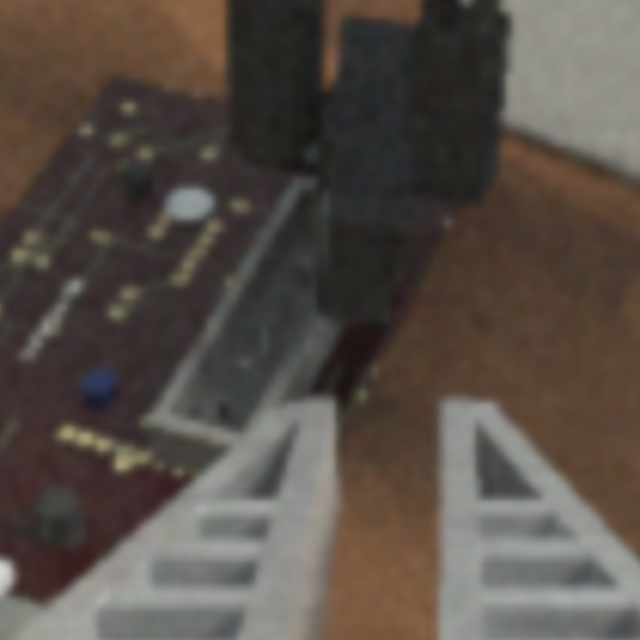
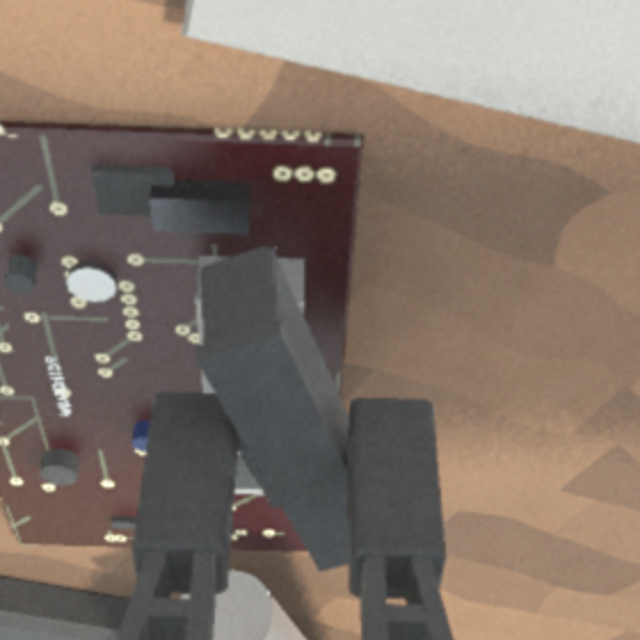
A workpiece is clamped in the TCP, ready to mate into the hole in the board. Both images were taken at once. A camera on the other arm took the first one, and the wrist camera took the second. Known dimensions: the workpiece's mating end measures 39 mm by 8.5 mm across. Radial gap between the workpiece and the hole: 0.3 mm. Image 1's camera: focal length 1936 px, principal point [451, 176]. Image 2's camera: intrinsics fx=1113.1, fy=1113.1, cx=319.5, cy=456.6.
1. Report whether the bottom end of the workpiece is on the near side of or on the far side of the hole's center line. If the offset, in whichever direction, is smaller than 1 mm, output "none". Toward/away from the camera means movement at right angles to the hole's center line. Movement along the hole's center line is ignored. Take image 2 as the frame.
near side

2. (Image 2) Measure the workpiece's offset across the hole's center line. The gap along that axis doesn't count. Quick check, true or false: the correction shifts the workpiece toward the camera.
False

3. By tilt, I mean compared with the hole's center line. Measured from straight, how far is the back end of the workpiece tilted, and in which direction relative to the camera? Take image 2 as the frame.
7°, toward the camera

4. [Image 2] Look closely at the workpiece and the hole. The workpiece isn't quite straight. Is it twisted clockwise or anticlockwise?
anticlockwise

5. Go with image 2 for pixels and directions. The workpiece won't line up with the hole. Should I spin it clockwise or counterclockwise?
Spin it 20° clockwise.

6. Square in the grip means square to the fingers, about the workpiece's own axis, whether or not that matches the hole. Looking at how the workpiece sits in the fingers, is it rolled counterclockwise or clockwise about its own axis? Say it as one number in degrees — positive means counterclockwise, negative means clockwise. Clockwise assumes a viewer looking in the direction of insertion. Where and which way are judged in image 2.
20

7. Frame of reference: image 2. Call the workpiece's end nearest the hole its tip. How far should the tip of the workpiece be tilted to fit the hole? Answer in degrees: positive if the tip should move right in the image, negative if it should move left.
+6°

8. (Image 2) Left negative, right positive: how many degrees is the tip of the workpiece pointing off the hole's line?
-6°
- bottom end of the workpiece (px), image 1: [356, 215]
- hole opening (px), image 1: [275, 302]
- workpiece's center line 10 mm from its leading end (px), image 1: [367, 149]
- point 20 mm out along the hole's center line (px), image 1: [266, 178]
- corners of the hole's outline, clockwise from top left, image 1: [303, 186], [371, 203], [242, 435], [167, 413]
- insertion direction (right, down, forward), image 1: [-0.01, 0.74, 0.68]
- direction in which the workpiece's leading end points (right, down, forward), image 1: [-0.15, 0.78, 0.60]
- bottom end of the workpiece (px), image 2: [291, 372]
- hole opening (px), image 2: [252, 410]
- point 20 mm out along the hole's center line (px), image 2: [245, 542]
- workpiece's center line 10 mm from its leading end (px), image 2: [298, 433]
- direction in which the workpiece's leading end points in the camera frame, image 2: [-0.10, -0.76, 0.65]
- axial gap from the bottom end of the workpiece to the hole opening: 3.9 mm
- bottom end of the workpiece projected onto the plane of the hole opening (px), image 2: [292, 347]
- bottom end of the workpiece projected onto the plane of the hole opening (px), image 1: [357, 237]

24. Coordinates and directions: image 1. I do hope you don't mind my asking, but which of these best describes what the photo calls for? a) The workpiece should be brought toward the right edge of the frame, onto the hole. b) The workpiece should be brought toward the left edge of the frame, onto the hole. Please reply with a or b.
b

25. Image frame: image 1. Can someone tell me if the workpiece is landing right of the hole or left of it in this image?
It's landing right of it.
